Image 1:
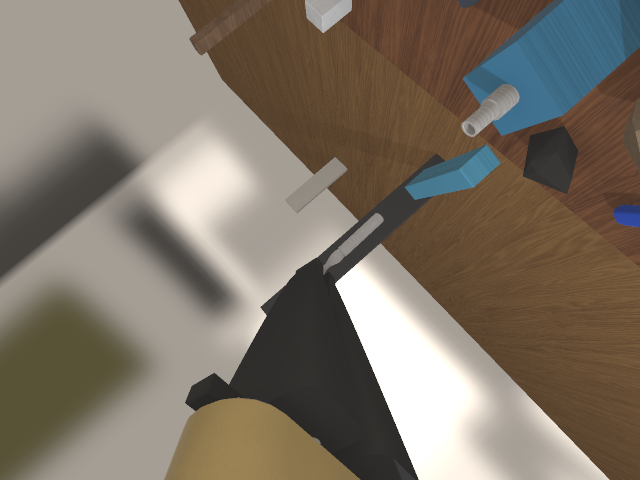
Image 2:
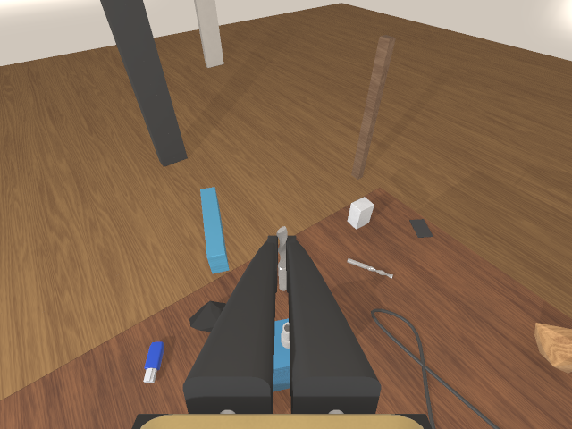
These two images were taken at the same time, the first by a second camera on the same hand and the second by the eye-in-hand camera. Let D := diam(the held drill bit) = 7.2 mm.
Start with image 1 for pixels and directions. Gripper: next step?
Move the held drill bit 5 mm toward the top of the picture and 1 mm toward the viewer. Then slide it straight in.

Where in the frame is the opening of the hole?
(469,129)

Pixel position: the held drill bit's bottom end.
(380,216)

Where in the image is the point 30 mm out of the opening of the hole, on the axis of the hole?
(435,158)

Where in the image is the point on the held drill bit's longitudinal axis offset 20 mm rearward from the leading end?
(357,237)

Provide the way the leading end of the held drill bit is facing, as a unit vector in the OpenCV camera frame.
[0.74, -0.67, 0.10]

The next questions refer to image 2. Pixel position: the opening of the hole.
(288,327)

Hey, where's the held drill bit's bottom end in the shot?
(283,287)

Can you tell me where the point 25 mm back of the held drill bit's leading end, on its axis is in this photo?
(283,271)

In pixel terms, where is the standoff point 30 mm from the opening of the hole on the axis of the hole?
(288,314)

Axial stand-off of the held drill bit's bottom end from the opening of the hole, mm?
81 mm

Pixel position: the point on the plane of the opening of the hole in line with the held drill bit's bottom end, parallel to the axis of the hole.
(283,328)

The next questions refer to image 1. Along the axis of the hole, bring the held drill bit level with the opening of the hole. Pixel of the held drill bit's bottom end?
(473,135)

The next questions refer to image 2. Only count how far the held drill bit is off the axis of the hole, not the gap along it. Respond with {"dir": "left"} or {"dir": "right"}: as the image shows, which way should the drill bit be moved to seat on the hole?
{"dir": "right"}

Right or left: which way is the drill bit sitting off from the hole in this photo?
left
